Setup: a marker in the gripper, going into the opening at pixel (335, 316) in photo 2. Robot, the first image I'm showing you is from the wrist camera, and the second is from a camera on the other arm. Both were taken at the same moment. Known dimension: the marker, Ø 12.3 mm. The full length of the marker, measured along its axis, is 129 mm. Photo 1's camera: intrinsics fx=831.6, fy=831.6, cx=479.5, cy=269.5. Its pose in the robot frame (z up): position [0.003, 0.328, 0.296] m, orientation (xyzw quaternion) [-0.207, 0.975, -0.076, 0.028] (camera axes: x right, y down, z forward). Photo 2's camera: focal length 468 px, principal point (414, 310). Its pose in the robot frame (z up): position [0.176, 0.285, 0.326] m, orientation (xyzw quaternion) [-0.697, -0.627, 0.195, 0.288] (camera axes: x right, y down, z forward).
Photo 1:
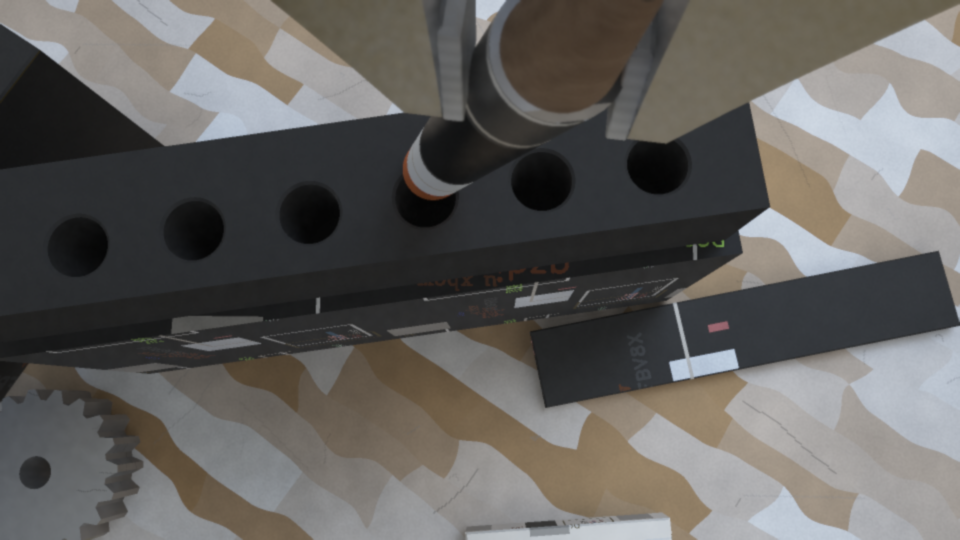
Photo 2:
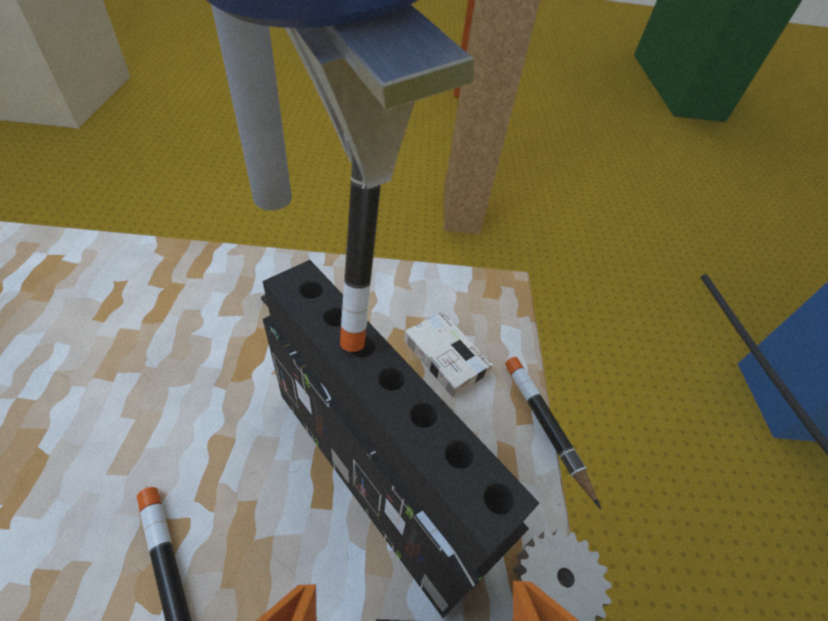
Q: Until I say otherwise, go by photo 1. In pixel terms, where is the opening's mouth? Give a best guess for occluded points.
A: (541, 180)

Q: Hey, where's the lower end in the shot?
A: (432, 170)

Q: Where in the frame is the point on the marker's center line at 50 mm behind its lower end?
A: (468, 136)

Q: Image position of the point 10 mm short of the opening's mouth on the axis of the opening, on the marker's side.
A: (544, 166)

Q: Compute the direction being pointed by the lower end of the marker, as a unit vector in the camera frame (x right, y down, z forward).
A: [-0.16, -0.02, 0.99]

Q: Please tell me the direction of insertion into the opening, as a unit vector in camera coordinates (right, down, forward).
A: [0.02, 0.16, 0.99]

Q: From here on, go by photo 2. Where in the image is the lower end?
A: (352, 345)

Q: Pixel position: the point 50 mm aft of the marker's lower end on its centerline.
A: (359, 258)

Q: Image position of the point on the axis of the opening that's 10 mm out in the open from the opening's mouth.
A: (335, 304)

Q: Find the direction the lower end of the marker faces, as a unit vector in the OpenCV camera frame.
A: [-0.14, 0.81, 0.57]

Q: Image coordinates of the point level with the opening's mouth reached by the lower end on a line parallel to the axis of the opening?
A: (352, 347)

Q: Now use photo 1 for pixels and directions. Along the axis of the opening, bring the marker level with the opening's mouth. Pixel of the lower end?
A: (433, 173)

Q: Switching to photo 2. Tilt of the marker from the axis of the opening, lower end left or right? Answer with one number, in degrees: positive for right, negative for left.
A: -5

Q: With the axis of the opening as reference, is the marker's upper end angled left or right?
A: right

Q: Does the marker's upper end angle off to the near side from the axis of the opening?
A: no

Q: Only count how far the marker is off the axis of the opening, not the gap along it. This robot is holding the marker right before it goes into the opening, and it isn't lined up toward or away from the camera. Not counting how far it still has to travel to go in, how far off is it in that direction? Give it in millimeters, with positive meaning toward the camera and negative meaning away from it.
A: +21.1 mm

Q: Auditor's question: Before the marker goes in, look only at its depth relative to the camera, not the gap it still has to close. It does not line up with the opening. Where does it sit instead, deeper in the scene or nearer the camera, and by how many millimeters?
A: Nearer the camera, 21.1 mm

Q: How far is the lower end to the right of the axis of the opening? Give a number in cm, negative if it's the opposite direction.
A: 0.79

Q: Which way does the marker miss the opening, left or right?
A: right

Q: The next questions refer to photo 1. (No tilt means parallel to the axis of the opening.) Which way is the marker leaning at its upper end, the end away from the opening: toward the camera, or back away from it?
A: Toward the camera

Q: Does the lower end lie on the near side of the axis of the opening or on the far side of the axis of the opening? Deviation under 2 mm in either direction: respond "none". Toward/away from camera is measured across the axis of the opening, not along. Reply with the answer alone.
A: far side

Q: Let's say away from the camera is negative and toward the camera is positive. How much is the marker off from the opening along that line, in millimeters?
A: -2.8 mm

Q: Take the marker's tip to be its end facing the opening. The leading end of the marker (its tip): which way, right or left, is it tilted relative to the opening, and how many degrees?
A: Left, 10°
